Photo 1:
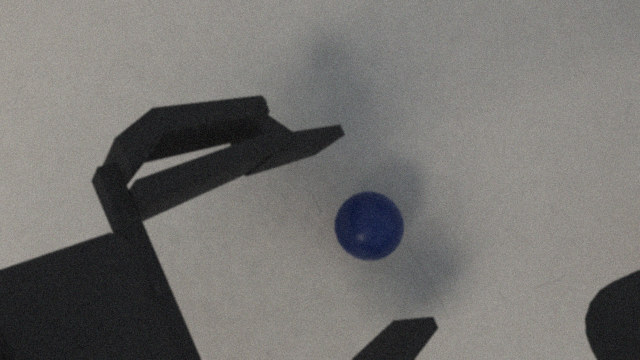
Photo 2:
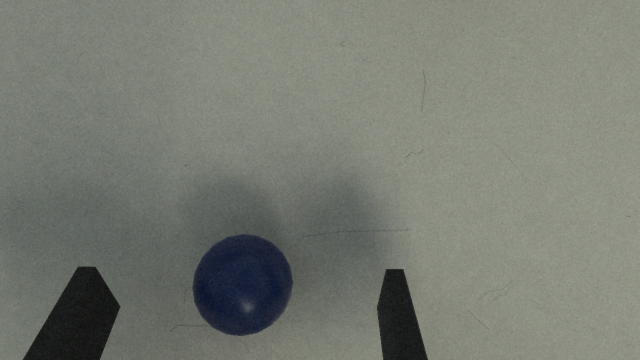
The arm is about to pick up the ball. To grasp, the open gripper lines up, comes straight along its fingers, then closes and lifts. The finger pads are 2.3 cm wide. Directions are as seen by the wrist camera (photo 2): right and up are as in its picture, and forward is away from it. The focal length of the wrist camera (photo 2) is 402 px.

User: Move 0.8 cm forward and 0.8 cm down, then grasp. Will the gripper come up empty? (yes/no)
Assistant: no

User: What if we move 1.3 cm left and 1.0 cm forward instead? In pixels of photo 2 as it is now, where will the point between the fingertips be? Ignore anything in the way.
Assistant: (214, 280)

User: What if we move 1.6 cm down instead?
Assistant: (246, 337)

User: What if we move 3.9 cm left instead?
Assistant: (124, 289)

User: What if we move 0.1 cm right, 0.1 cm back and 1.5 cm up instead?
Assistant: (247, 242)

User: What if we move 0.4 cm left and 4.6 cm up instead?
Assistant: (231, 144)
